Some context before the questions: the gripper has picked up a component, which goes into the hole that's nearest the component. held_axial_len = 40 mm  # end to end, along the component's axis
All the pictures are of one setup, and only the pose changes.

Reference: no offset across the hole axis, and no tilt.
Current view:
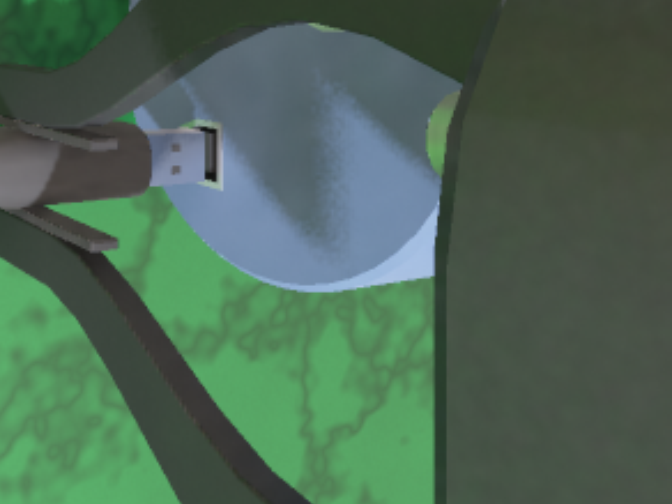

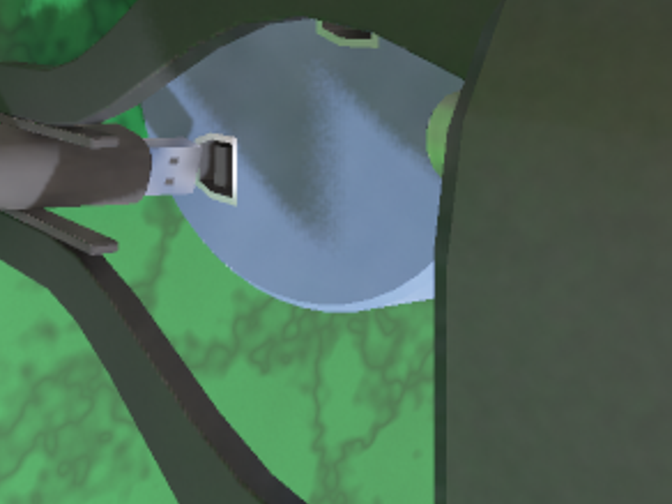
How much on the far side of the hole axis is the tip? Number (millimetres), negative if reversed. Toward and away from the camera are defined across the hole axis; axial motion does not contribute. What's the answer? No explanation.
5
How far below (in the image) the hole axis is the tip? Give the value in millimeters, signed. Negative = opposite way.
-1
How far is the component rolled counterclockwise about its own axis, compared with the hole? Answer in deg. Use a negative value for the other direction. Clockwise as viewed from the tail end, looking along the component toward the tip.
-13
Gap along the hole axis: 2 mm

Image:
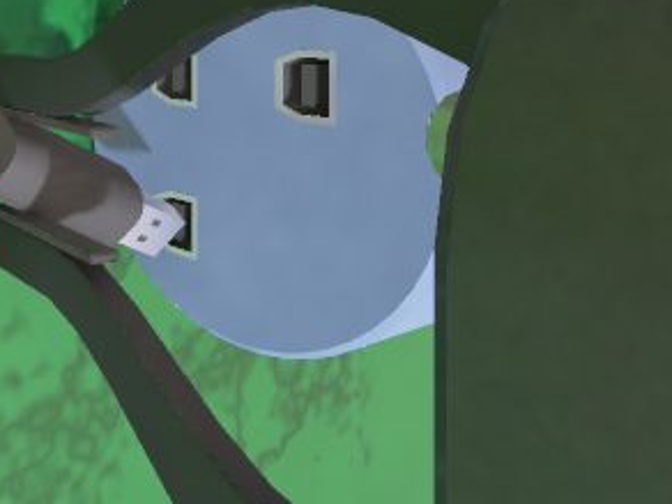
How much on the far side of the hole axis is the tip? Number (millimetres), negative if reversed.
-3
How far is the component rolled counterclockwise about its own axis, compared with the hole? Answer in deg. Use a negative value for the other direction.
-31
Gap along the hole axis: 6 mm
